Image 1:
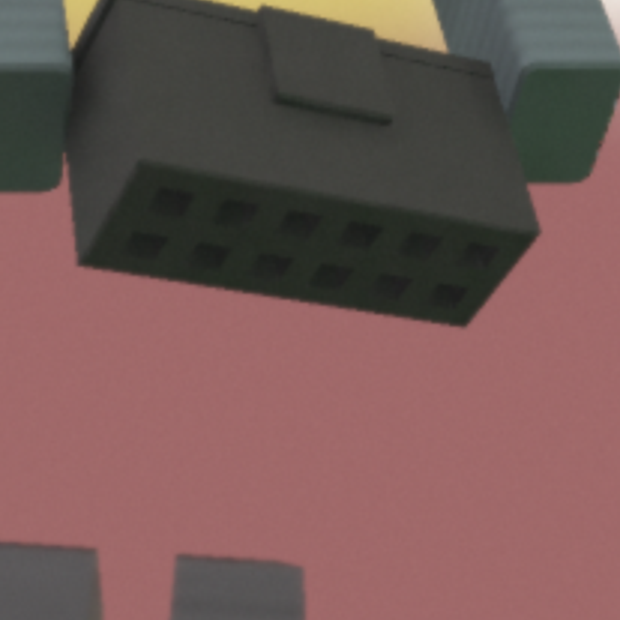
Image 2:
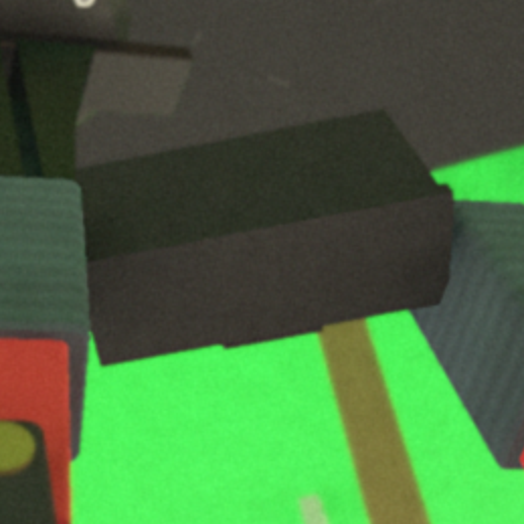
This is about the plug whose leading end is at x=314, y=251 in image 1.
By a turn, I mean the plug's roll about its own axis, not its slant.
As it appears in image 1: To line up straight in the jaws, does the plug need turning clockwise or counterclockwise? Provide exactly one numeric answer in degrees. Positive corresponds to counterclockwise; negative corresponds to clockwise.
16

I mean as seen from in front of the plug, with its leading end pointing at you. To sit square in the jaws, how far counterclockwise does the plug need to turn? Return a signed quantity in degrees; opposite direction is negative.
16

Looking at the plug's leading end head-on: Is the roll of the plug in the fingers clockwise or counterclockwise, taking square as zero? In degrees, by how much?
16° clockwise

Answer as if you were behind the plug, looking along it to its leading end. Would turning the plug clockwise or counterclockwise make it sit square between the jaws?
Clockwise
